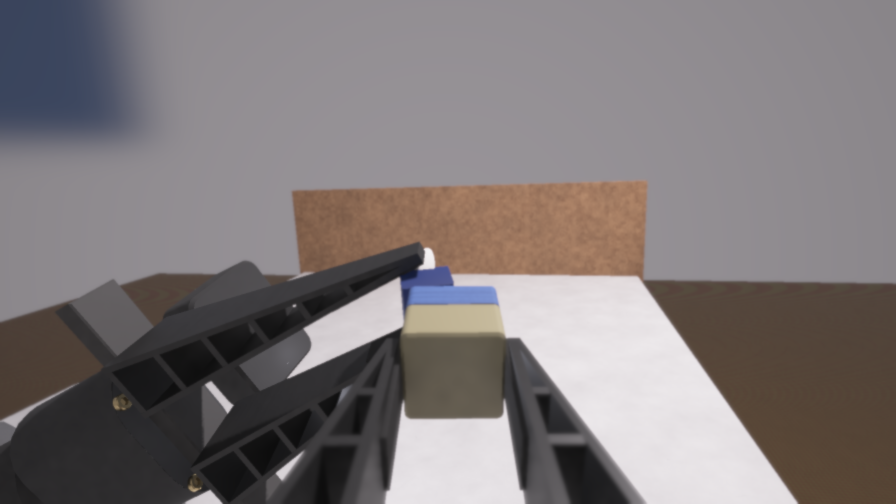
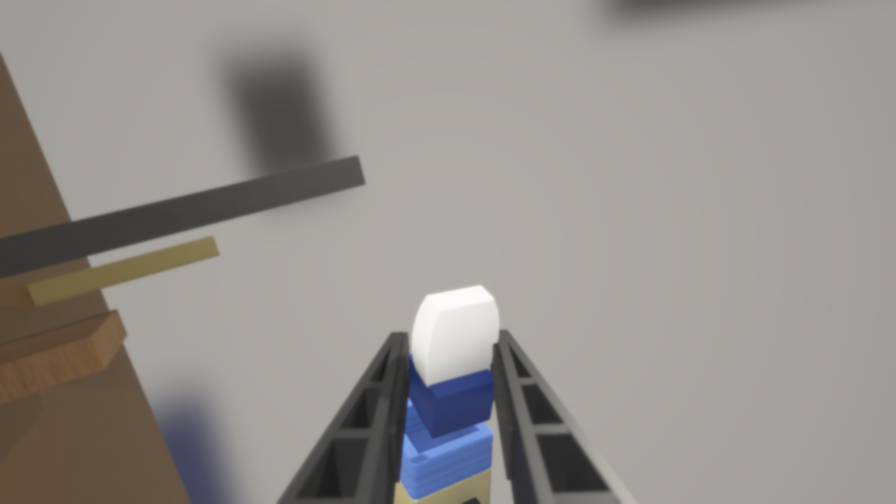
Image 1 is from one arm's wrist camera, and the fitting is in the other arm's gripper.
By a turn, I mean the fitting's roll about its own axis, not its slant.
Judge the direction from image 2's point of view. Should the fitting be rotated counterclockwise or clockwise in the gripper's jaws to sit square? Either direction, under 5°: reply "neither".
Clockwise
